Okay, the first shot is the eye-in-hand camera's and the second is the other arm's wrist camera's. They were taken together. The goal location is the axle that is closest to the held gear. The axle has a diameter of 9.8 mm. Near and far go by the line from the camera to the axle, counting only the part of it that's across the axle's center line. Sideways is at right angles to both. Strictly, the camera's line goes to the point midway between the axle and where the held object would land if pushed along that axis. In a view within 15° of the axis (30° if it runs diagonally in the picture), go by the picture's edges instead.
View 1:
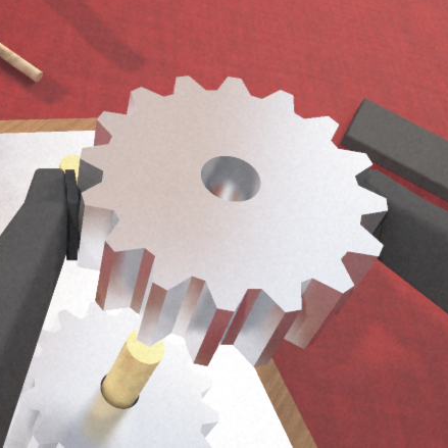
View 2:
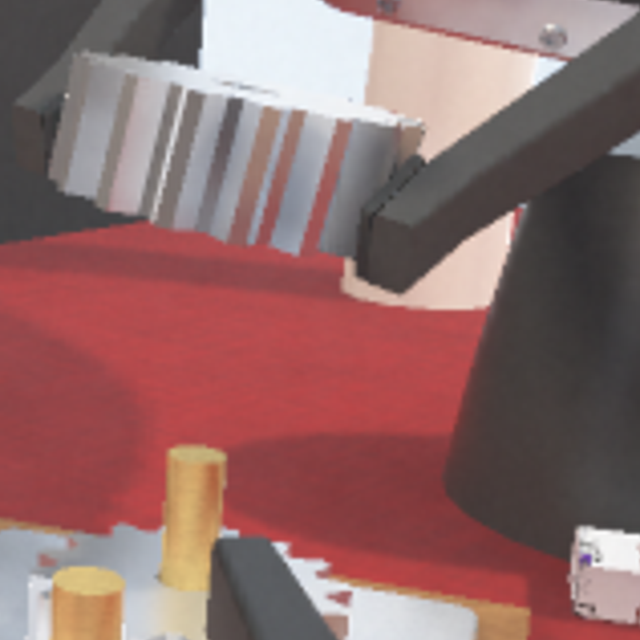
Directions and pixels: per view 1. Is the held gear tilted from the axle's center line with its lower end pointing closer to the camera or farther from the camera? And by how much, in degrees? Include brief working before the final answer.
If it were straight, the held gear would be seen about 46° from end-on
It's seen about 37° from end-on
Its upper end leans 46 - 37 = 9° closer to the camera, so its lower end points farther from the camera
Final answer: 9° farther
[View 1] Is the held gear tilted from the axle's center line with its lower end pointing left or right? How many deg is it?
6° right
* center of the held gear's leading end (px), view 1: (207, 240)
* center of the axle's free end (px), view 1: (145, 345)
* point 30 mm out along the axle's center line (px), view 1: (187, 274)
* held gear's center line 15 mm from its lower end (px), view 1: (224, 195)
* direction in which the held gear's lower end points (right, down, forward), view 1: [-0.03, 0.64, 0.77]
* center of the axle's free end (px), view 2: (196, 454)
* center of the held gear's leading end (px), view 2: (214, 210)
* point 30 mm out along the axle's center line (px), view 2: (209, 282)
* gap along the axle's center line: 42.0 mm
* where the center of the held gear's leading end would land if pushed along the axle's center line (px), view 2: (196, 454)
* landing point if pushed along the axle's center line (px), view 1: (145, 345)
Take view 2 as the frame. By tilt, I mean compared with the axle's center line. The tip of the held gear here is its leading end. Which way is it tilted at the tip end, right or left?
left
